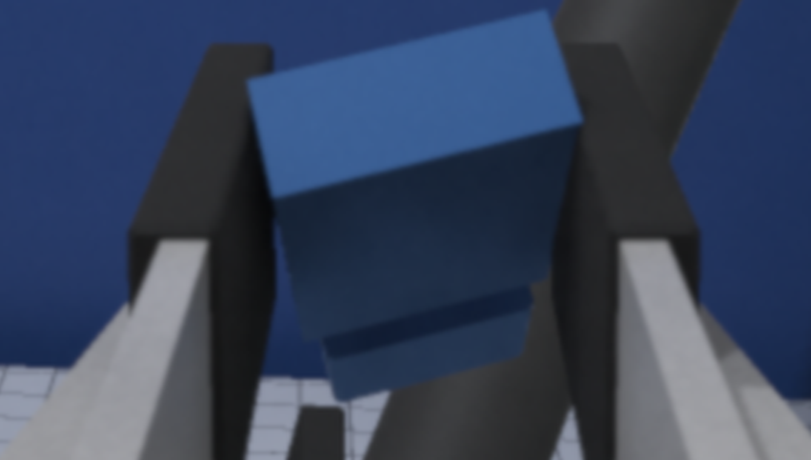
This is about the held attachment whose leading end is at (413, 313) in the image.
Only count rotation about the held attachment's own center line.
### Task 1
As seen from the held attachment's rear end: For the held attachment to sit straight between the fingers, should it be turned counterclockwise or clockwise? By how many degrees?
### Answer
Clockwise, 14.4 degrees
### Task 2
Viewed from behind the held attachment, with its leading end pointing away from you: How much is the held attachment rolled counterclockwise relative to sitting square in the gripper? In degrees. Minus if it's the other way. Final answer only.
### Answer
14.4
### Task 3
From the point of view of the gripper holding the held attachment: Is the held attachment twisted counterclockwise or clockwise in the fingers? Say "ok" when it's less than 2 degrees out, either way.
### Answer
Counterclockwise
